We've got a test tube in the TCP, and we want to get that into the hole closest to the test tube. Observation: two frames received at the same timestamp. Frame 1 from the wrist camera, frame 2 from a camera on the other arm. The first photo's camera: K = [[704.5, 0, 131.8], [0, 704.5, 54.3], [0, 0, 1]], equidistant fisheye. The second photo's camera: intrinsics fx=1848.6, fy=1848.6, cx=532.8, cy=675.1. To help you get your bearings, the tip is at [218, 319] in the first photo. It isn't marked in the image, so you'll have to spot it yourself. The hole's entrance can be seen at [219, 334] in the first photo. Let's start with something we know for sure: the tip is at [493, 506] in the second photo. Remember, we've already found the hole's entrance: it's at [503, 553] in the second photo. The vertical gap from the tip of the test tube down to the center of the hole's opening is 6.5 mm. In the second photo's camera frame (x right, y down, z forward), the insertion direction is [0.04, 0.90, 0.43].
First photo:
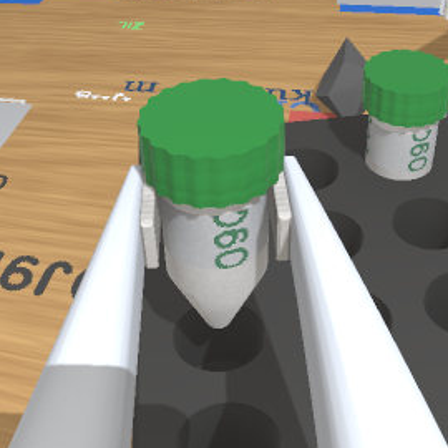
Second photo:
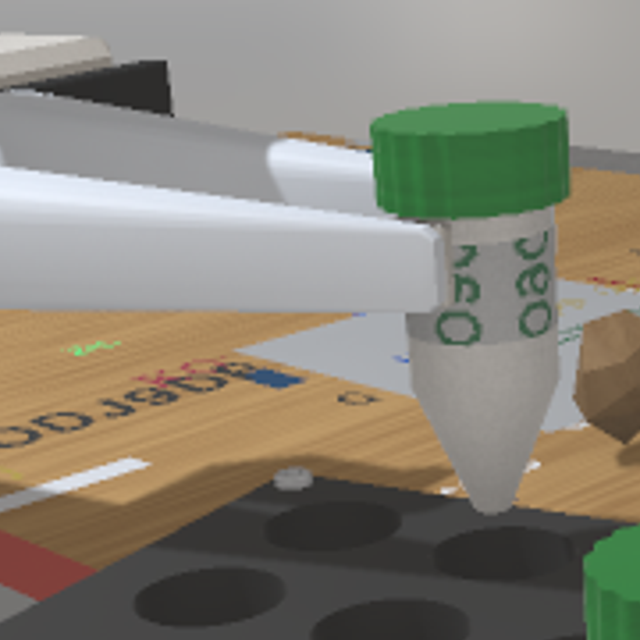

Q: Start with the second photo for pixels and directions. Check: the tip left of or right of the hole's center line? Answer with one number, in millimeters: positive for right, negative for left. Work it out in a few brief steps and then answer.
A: Tip at [493, 506], hole at [503, 553]
Gap along the axis ≈ 6.5 mm
Pushed straight in, it lands at [495, 551]
Its miss has a component of 7.4 px left
Scale that way ≈ 7.34 px/mm
Offset = 7.4 / 7.34 = 1.0 mm
So: -1.0
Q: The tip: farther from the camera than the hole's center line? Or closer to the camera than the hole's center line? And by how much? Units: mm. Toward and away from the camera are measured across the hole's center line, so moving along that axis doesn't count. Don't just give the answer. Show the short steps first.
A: The second photo: tip at [493, 506], hole at [503, 553]
The first photo: tip at [218, 319], hole at [219, 334]
Let g be the gap along the axis, d the offset away from the second photo's camera, and s the offset to the right in the second photo
s ≈ -1.0 mm
In the second photo it looks 6.3 mm out along the axis: 0.93 g + 0.37 d = 6.3
In the first photo it looks 0.0 mm across the axis (right is positive): -0.84 d - 0.55 s = 0.0
Solving: g = 6.5 mm, d = 0.7 mm
So: farther, 0.7 mm
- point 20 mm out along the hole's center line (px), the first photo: [216, 271]
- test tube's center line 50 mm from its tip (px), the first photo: [211, 120]
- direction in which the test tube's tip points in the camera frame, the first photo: [0.10, 0.88, 0.46]
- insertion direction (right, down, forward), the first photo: [0.11, 0.88, 0.46]
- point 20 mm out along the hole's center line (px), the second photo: [495, 411]
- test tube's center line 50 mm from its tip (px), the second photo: [469, 125]
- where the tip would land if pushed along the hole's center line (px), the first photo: [219, 339]
